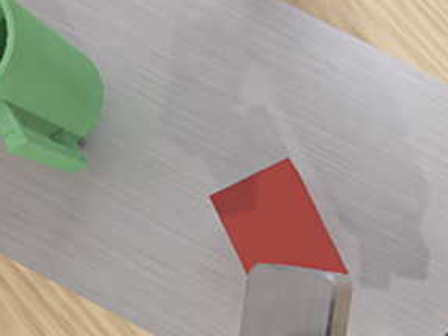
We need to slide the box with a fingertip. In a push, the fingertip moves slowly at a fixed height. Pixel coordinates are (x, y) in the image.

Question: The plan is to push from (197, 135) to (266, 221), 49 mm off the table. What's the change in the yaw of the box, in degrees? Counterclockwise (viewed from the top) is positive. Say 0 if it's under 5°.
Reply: 0
